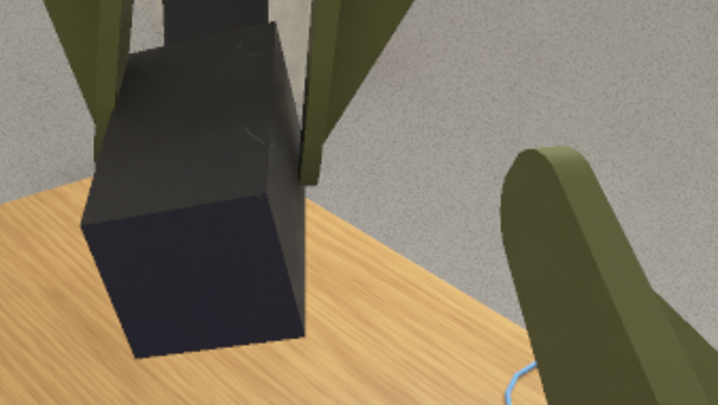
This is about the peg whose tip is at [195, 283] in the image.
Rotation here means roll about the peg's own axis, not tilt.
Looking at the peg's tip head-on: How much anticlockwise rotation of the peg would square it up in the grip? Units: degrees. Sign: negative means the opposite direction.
-17
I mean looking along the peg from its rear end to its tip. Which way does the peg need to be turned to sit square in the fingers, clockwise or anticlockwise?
Anticlockwise
